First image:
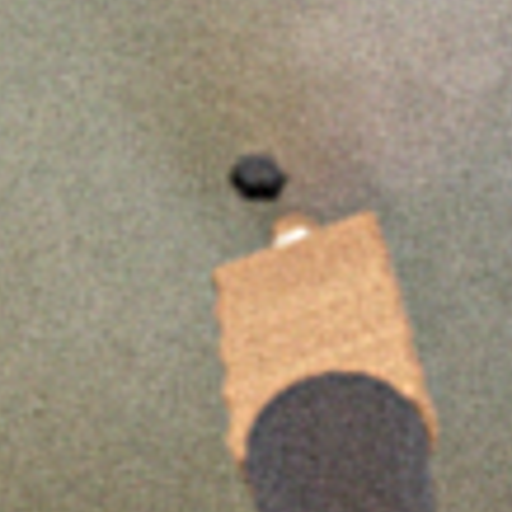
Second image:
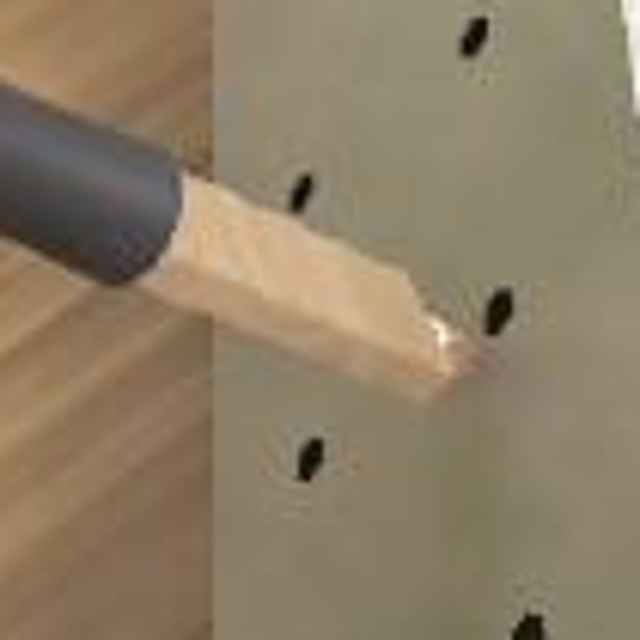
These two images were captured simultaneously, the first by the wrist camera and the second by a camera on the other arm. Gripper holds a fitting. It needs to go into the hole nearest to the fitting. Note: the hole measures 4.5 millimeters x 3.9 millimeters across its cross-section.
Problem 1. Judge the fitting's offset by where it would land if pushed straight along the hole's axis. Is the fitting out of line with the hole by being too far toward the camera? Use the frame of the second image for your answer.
No
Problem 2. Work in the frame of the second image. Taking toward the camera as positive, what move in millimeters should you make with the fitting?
2 mm
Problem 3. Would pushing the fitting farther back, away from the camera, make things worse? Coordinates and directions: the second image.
Yes
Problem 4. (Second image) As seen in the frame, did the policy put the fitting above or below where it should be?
Below
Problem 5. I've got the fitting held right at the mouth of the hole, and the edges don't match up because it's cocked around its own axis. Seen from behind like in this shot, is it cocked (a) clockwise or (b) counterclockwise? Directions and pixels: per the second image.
b
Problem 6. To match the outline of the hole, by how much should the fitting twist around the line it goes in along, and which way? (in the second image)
Clockwise, 16.8°.
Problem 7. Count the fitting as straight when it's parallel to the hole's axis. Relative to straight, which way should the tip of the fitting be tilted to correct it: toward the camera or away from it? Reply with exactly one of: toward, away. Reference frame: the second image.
toward
